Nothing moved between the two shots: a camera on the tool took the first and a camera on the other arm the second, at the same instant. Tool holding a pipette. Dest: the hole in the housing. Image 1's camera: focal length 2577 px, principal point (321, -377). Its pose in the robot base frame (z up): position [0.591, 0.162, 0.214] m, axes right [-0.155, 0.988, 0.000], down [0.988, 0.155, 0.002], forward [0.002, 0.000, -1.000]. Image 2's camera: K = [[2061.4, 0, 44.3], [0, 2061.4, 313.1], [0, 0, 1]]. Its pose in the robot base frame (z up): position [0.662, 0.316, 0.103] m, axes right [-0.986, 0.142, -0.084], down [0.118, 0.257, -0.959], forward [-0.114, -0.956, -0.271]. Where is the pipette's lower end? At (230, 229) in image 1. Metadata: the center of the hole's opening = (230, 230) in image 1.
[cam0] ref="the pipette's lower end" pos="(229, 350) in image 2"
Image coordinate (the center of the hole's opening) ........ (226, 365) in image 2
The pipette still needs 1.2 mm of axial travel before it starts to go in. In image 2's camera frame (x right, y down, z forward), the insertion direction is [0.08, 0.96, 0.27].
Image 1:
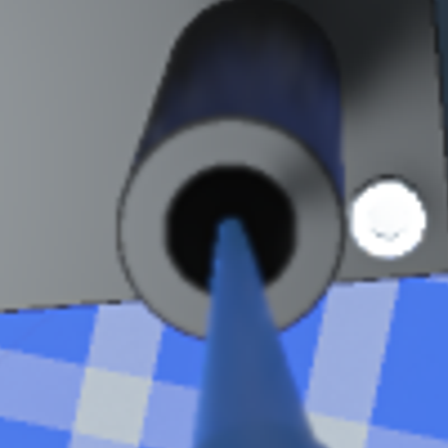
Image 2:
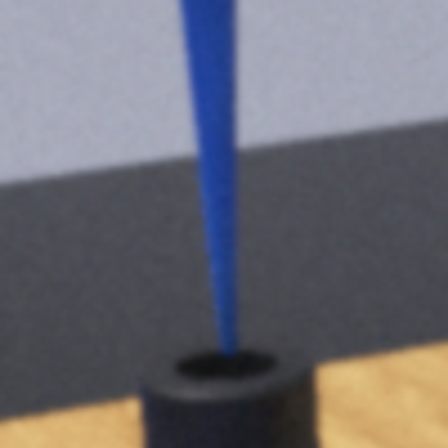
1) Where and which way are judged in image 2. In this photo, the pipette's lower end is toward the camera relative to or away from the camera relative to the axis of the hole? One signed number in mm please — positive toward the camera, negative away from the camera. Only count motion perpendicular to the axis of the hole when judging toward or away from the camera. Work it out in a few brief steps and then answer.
Image 2: leading end at (229, 350), hole at (226, 365)
Image 1: leading end at (230, 229), hole at (230, 230)
Let g be the gap along the axis, d the offset away from image 2's camera, and s the offset to the right in image 2
s ≈ 0.4 mm
In image 2 it looks 1.2 mm out along the axis: 0.95 g + 0.3 d = 1.2
In image 1 it looks 0.0 mm across the axis (right is positive): -0.98 d + 0.22 s = 0.0
Solving: g = 1.2 mm, d = 0.1 mm
Final answer: -0.1

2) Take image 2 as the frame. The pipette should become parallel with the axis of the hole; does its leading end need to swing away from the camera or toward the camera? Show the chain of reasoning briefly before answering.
If it were straight, the pipette would be seen about 73° from end-on
It's seen about 69° from end-on
Its rear end leans 73 - 69 = 4° toward the camera, so its leading end points away from the camera
Final answer: Toward

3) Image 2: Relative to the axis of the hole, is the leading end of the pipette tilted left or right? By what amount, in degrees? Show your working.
Leading end at (229, 350)
20 mm back along its center line: (214, 105)
If it were straight, that would be at (214, 101)
The difference has a component of 0.2 px right
At about 13.12 px/mm, that's 0.2 / 13.12 = 0.0 mm
Its rear end leans asin(0.0 / 20) = 0° that way
Final answer: 0°
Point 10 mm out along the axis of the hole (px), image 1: (224, 271)
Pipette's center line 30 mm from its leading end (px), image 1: (246, 385)
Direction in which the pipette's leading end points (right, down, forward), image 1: [-0.06, -0.02, 1.00]
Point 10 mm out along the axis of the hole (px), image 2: (218, 243)
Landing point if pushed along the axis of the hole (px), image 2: (230, 364)
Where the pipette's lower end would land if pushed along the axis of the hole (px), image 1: (231, 225)

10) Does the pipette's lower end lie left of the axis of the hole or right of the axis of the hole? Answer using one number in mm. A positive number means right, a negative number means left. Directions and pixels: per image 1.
0.1

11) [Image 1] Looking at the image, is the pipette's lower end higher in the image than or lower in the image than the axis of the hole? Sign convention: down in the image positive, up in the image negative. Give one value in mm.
-0.4
